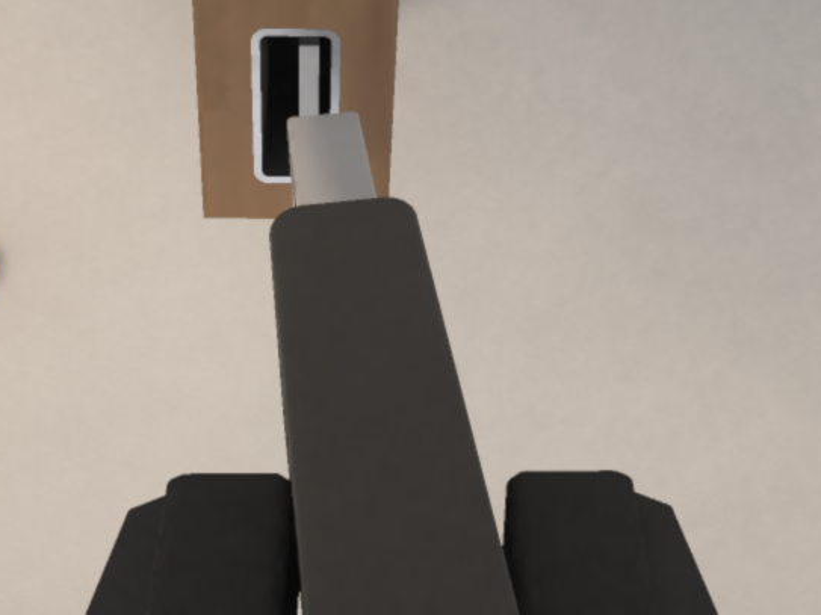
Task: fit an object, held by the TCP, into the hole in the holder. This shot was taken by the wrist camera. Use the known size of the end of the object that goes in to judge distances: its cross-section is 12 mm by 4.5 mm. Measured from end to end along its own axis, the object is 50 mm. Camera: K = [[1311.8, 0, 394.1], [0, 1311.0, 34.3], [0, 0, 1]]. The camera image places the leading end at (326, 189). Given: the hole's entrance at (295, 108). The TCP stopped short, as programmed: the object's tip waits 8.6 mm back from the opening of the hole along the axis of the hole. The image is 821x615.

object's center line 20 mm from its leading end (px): (363, 418)
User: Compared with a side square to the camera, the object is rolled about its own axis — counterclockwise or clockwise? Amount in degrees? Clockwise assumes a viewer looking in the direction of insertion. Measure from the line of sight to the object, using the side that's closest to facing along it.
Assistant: 5° clockwise
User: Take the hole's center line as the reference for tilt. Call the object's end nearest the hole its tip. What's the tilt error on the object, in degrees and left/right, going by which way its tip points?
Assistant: 6° left
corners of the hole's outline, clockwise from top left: (259, 35), (332, 36), (329, 176), (262, 176)
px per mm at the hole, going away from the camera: 11.3
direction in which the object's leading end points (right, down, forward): [-0.14, -0.50, 0.86]
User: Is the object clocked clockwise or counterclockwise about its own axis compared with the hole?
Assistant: counterclockwise
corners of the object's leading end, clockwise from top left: (286, 115), (357, 109), (362, 257), (296, 264)
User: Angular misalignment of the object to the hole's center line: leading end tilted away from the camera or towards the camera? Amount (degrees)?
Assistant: 4° away
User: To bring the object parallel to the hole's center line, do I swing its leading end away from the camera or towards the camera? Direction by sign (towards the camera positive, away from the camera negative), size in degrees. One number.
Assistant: 4
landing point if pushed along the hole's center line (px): (326, 109)
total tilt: 7°
